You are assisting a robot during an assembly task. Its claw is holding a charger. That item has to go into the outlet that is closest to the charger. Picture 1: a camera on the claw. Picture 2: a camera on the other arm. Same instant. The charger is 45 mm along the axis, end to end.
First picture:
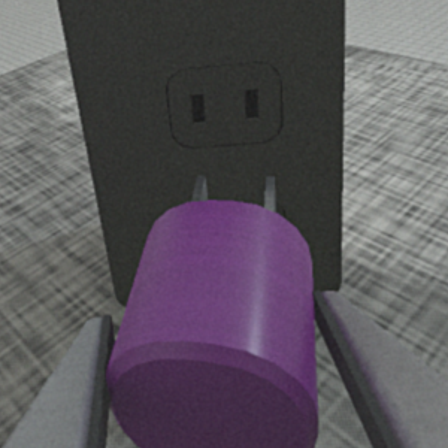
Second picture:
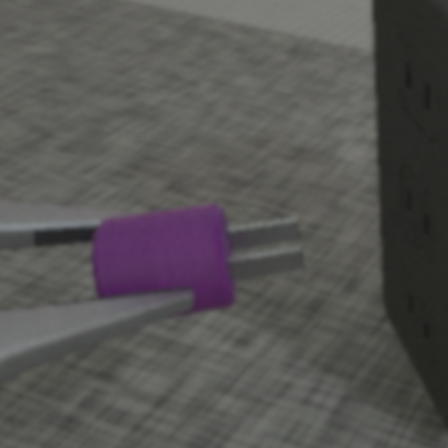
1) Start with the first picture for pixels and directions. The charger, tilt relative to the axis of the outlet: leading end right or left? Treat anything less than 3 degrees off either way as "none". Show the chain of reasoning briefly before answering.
Leading end at (236, 188)
30 mm back along its center line: (219, 321)
If it were straight, that would be at (255, 315)
The difference has a component of 36.7 px left
At about 7.13 px/mm, that's 36.7 / 7.13 = 5.1 mm
Its back end leans asin(5.1 / 30) = 10° that way, so its leading end points right
Answer: right
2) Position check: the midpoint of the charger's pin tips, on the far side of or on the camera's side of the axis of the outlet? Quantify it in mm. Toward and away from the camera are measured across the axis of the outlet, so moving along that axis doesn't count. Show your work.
The first picture: leading end at (236, 188), outlet at (224, 107)
The second picture: leading end at (301, 242), outlet at (417, 214)
Let g be the gap along the axis, d the offset away from the first picture's camera, and s the offset to the right in the first picture
s ≈ -0.1 mm
In the first picture it looks 15.4 mm out along the axis: 0.46 g + 0.89 d = 15.4
In the second picture it looks 30.4 mm out along the axis: 0.96 g + 0.16 d - 0.24 s = 30.4
Solving: g = 31.5 mm, d = 1.0 mm
Answer: far side, 1.0 mm
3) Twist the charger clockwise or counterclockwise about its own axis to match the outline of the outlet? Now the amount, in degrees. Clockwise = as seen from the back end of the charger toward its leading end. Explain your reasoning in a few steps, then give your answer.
Across its leading end, its midline runs from (199, 187) to (275, 189)
Matched to the outlet, that would run from (199, 187) to (275, 189)
So it's rolled about 0°
Answer: 0 degrees
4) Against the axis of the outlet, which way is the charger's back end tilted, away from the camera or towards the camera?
away
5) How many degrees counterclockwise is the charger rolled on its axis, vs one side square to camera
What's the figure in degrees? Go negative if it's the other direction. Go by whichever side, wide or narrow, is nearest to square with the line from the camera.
+9
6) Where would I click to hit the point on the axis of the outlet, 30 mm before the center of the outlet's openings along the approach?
(235, 179)
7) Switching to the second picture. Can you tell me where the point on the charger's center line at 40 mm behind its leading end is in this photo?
(128, 270)
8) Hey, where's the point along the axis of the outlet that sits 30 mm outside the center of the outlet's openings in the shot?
(307, 238)
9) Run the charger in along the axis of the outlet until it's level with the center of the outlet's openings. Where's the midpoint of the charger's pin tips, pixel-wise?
(417, 216)
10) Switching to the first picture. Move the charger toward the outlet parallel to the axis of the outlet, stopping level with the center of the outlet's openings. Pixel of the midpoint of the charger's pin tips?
(224, 110)
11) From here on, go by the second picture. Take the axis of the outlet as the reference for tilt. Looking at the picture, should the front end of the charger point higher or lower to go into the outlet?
higher
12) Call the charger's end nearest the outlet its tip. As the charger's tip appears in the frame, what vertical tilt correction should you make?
Tip tilted up
